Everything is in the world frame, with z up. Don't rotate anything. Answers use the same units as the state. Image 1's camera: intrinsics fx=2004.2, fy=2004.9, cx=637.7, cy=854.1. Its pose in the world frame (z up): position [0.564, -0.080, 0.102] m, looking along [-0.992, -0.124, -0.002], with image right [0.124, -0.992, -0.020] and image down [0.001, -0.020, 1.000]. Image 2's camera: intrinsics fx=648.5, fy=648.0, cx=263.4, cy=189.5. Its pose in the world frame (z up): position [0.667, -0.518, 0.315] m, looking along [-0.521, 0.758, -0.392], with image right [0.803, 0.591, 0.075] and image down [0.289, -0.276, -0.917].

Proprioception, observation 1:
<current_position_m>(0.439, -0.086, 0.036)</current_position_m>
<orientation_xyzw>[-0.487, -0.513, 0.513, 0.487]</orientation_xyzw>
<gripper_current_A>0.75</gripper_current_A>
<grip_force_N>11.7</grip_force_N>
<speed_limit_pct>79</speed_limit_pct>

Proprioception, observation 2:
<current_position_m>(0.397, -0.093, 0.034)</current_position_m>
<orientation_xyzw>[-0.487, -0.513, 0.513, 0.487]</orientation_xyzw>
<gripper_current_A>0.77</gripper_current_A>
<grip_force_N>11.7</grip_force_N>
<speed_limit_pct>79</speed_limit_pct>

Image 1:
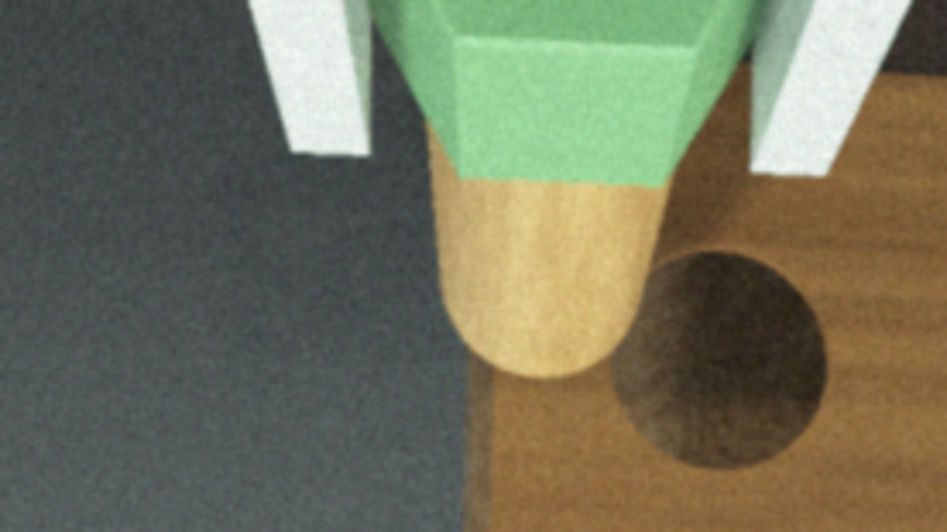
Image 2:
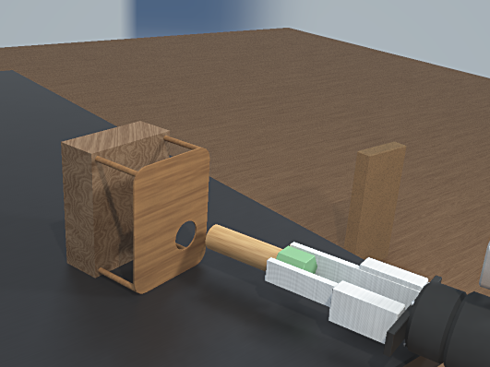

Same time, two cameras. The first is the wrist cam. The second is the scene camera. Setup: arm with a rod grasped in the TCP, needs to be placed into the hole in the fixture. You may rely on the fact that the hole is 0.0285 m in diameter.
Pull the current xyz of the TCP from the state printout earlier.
(0.397, -0.093, 0.034)
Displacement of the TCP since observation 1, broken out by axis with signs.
(-0.042, -0.007, -0.002)
